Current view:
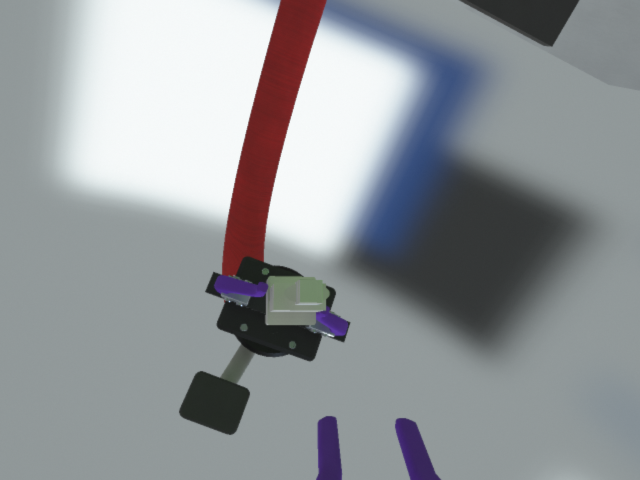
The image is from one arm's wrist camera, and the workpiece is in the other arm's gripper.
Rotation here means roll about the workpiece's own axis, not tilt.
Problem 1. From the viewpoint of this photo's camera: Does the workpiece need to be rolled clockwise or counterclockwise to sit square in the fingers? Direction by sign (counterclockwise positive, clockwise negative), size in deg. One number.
-19
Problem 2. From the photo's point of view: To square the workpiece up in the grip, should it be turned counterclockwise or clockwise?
clockwise
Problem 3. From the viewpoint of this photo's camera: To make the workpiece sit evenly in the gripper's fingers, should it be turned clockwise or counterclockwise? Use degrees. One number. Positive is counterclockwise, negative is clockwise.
-19
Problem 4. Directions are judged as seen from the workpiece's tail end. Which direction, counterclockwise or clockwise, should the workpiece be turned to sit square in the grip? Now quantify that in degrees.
19° counterclockwise
